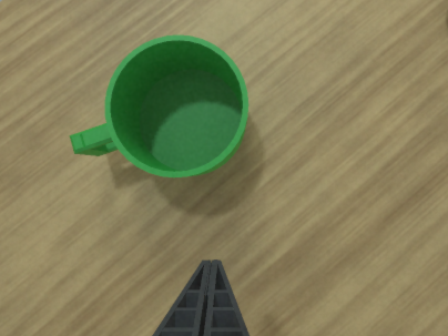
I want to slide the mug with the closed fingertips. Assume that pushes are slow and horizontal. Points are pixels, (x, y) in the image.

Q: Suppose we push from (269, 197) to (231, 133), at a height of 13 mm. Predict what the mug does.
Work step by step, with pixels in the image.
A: In the image, it goes mostly up.
The center of mass is at (178, 117). Projected to the push's height, it's at (182, 120).
The push's line passes right of the center of mass.
Pushing up, right of the center of mass, turns it counterclockwise.
Answer: It slides, and turns counterclockwise by about 10° (seen from above).
